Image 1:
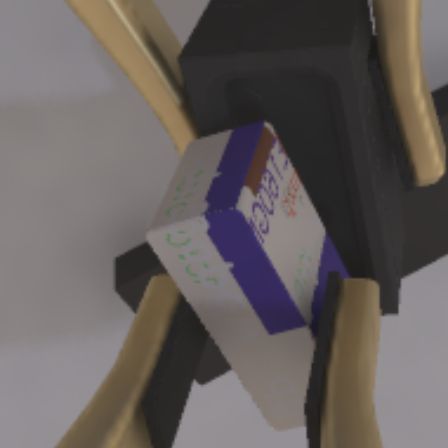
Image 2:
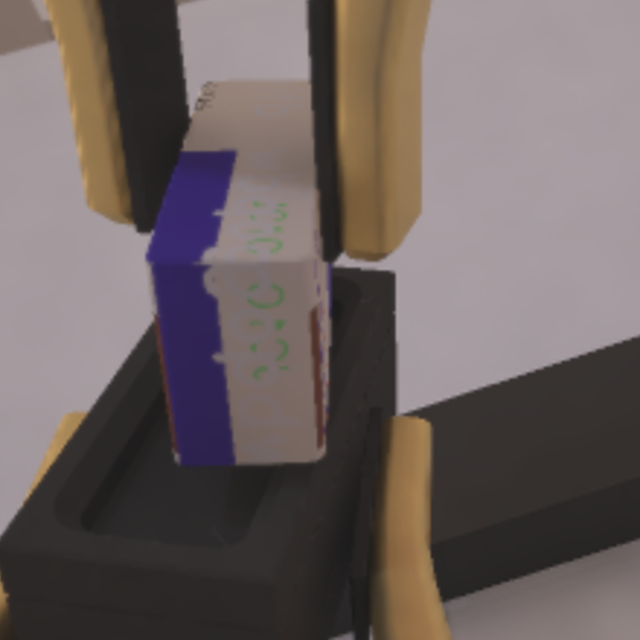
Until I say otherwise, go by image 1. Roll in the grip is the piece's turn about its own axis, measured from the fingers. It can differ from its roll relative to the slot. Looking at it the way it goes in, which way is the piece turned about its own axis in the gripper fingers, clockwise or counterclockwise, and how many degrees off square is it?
20° counterclockwise
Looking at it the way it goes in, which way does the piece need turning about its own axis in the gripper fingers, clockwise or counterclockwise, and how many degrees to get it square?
20° clockwise
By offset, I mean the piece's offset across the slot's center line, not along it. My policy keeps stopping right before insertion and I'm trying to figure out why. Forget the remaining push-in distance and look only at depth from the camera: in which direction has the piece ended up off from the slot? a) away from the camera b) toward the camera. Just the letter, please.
a
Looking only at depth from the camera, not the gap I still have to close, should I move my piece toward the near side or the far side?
Toward the near side.
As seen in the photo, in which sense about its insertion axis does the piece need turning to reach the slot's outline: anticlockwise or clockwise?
clockwise
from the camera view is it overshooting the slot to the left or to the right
to the left
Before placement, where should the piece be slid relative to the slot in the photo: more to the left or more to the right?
It should be slid more to the right.
